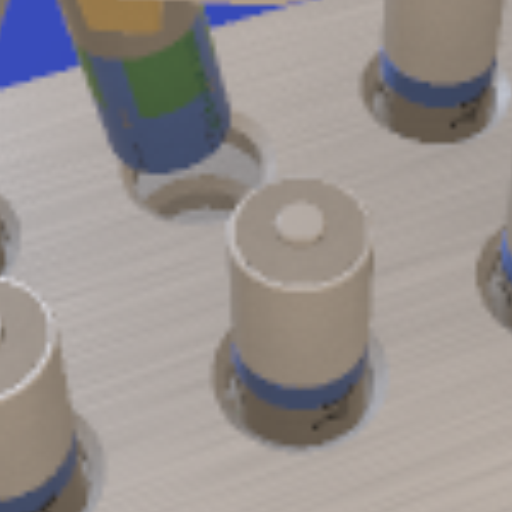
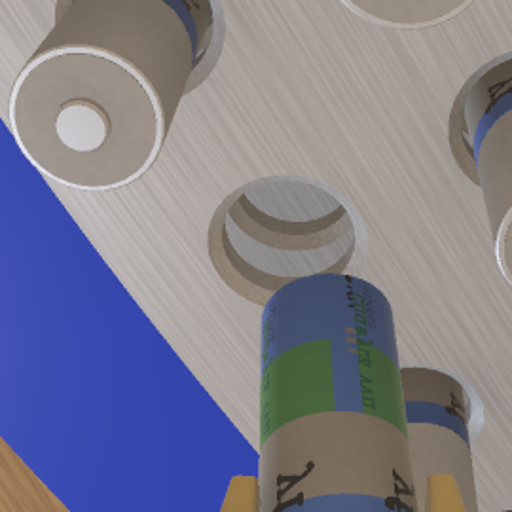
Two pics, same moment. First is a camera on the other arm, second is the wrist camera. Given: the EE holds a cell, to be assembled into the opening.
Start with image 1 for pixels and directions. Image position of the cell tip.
(169, 125)

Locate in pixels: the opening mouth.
(198, 162)

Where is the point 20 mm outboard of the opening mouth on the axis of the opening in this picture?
(191, 47)

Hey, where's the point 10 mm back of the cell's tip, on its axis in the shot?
(152, 68)

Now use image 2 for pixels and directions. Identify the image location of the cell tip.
(327, 319)

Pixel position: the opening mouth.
(287, 245)

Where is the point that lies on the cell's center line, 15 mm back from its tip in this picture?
(333, 422)

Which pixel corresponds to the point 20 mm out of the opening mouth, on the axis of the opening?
(275, 348)

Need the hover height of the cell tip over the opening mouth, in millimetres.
12.1

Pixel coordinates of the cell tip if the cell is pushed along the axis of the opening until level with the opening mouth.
(329, 259)

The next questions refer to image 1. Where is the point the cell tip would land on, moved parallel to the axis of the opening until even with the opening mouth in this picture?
(175, 193)

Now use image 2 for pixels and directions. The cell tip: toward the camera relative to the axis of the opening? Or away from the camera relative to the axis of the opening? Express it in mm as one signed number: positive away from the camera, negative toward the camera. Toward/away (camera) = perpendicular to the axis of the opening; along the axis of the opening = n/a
1.6

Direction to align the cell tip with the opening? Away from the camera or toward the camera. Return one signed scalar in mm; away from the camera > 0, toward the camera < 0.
-1.6

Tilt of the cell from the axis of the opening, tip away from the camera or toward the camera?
Toward
